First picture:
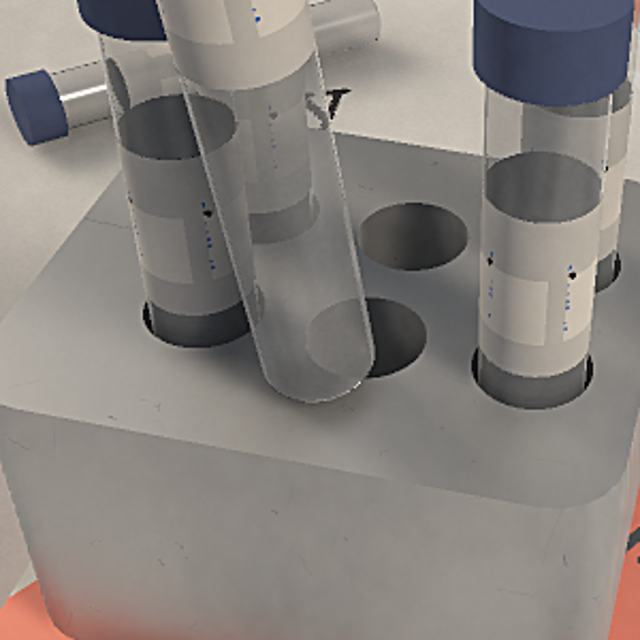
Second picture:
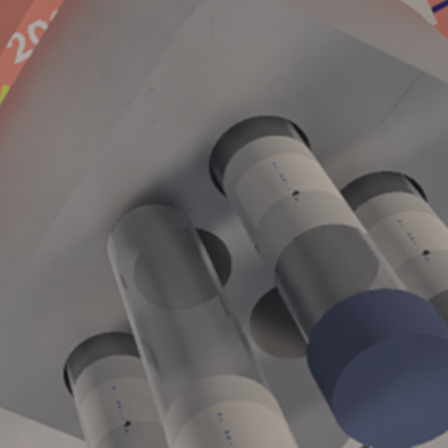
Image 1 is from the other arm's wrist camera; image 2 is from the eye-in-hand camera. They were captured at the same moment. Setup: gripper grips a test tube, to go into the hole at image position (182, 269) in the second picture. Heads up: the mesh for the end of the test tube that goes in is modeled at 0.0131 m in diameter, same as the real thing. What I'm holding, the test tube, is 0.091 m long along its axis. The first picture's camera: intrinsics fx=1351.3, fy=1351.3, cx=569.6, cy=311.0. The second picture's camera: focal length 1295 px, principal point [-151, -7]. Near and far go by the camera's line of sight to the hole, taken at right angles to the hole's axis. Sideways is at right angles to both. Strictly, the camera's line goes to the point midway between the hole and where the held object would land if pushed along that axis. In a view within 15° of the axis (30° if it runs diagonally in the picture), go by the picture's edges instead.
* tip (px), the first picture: [320, 363]
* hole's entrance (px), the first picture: [366, 336]
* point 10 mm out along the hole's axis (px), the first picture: [363, 274]
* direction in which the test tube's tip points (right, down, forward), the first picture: [0.03, 0.69, 0.72]
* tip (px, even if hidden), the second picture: [151, 241]
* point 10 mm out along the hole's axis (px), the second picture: [200, 310]
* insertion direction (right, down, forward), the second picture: [-0.02, -0.39, 0.92]
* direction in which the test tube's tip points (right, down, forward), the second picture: [0.04, -0.28, 0.96]
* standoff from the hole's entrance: 2.0 mm
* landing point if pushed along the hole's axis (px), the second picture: [148, 234]
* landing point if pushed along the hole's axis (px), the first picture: [321, 375]
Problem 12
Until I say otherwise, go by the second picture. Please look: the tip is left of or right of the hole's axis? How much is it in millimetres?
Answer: 2.6 mm left
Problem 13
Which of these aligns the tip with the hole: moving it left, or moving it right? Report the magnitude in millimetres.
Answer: 2.6 mm right
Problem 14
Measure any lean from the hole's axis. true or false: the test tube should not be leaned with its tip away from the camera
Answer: true
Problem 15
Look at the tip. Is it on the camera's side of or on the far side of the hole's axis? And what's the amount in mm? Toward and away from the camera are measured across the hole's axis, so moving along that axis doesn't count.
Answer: 8.2 mm to the camera's side
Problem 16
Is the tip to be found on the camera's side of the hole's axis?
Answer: yes
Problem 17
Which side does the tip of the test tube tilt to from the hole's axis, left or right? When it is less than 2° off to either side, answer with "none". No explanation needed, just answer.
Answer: none
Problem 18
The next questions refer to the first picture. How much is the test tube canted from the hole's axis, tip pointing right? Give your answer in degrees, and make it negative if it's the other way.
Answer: +6
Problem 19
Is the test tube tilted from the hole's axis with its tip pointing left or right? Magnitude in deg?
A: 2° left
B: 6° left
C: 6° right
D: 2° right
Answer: C
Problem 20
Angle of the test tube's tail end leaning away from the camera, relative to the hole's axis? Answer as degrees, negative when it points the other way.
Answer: -4
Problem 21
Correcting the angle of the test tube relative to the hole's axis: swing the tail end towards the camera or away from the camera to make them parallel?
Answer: away
